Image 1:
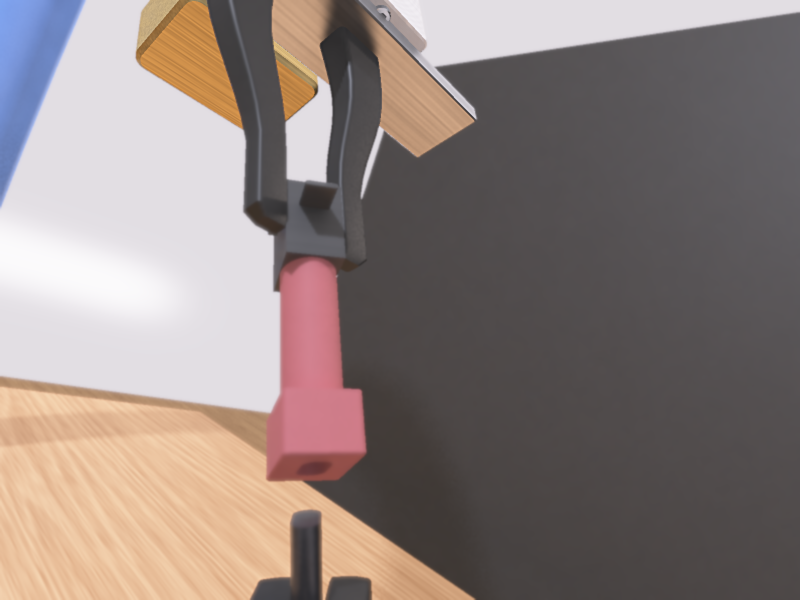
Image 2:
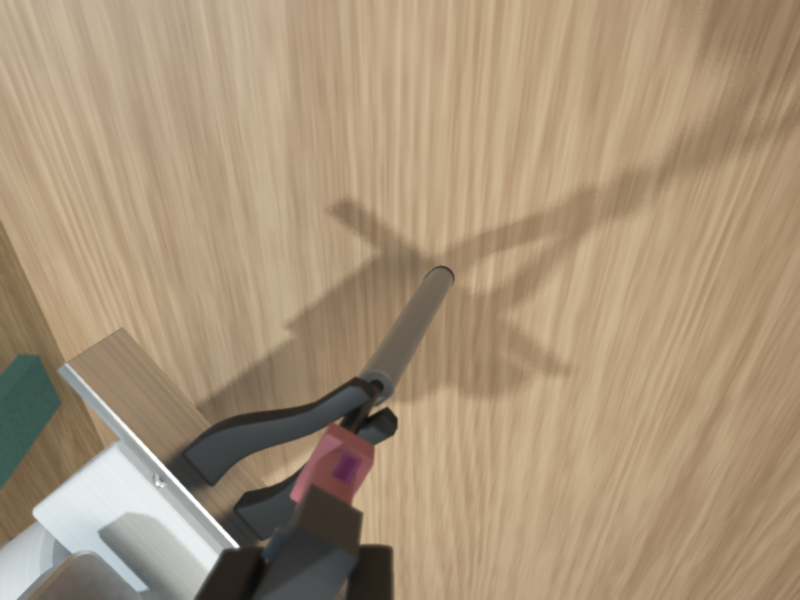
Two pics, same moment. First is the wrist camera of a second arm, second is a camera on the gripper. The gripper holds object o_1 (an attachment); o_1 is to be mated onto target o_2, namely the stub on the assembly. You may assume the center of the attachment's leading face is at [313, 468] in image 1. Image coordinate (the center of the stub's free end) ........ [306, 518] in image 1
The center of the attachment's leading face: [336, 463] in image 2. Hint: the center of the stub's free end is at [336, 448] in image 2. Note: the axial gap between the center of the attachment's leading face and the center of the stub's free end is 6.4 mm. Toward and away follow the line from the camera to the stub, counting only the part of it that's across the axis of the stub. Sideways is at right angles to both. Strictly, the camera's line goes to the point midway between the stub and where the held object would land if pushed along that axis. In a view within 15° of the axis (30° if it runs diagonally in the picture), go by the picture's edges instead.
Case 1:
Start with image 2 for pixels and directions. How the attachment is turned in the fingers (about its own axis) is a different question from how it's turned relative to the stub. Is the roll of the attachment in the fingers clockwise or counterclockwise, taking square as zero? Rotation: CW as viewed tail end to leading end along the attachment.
Clockwise

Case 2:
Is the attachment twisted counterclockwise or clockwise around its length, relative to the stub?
Counterclockwise

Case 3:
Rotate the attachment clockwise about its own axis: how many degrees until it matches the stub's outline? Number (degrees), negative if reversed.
16

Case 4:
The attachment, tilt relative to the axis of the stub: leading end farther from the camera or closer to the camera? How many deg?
25° farther

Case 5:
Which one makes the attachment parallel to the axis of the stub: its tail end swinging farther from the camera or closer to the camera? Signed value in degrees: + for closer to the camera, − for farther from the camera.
-25

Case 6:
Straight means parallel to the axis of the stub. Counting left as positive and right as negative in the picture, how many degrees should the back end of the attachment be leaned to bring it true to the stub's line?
5°

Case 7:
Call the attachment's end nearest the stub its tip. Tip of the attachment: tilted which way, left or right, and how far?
5° to the left

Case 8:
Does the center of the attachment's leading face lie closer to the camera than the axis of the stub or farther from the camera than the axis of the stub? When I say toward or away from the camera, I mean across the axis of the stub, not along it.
Closer

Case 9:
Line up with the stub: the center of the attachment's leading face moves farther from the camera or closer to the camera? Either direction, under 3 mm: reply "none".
none

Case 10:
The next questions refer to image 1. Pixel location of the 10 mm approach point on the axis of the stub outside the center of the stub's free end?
[305, 448]

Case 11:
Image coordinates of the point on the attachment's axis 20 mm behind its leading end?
[310, 347]

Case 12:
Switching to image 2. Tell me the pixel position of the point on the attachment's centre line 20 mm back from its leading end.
[326, 498]

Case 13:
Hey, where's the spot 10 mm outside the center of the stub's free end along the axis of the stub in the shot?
[319, 475]

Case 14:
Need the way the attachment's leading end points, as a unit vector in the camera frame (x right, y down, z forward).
[-0.01, -0.05, 1.00]

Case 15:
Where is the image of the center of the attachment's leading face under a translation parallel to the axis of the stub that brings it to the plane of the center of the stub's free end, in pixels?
[346, 446]

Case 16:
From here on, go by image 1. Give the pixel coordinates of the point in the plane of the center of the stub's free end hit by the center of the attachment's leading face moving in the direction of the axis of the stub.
[314, 512]

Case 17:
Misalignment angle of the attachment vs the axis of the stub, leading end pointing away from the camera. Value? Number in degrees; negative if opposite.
-25

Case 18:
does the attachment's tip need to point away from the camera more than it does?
yes
